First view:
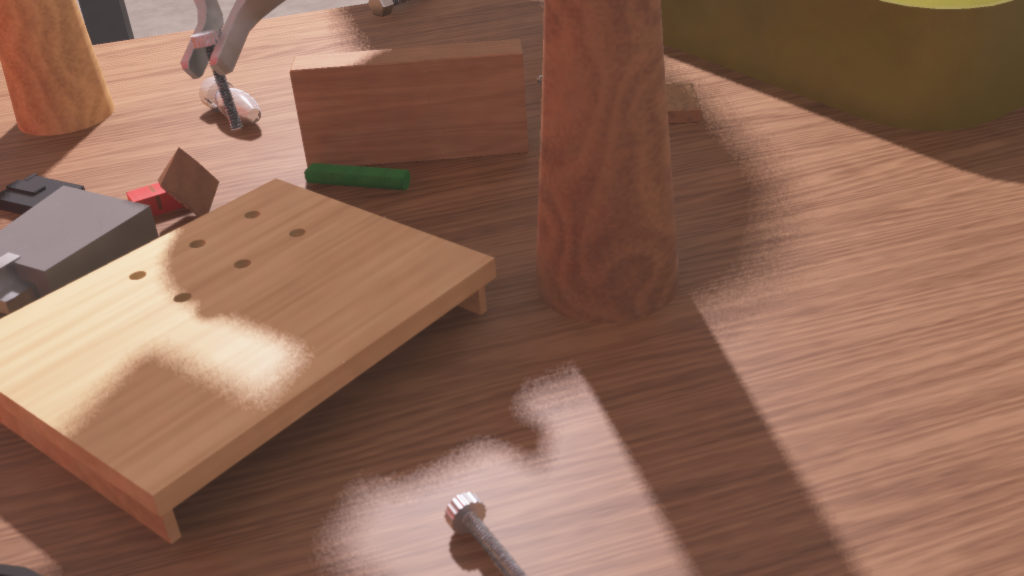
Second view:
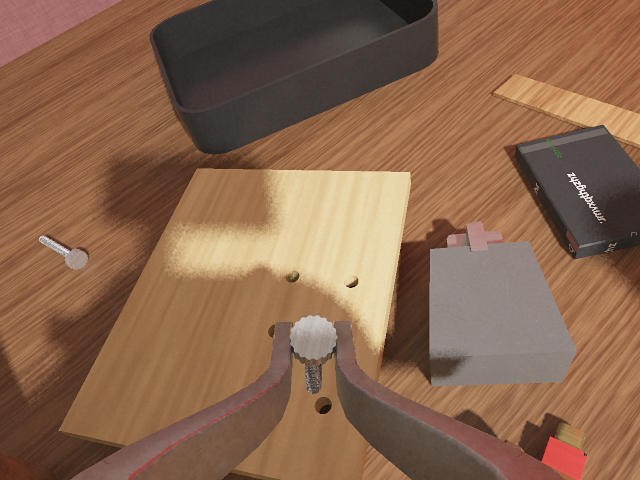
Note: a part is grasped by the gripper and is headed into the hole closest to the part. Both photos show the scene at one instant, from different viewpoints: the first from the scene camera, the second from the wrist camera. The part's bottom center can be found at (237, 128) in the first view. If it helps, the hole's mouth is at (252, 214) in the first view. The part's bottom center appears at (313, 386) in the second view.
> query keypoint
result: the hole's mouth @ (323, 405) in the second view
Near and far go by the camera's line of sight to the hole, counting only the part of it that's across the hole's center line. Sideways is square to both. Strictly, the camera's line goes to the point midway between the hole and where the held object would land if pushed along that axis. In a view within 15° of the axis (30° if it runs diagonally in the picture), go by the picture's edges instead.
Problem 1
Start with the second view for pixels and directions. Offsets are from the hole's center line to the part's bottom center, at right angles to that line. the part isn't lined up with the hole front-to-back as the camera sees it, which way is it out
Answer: forward, toward the camera

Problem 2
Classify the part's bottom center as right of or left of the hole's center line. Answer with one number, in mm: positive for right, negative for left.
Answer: +0.3

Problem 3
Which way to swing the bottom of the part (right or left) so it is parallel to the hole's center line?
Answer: right

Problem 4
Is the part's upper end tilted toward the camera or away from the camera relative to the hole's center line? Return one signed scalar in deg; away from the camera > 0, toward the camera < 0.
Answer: -10
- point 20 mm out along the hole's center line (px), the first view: (240, 161)
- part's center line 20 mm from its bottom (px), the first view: (217, 69)
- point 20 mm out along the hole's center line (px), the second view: (309, 379)
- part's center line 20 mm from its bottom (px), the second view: (313, 358)
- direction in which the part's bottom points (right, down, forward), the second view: [-0.01, 0.56, 0.83]
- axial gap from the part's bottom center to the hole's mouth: 28.7 mm
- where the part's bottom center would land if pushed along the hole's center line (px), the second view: (334, 423)
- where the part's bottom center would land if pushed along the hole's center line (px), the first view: (254, 205)
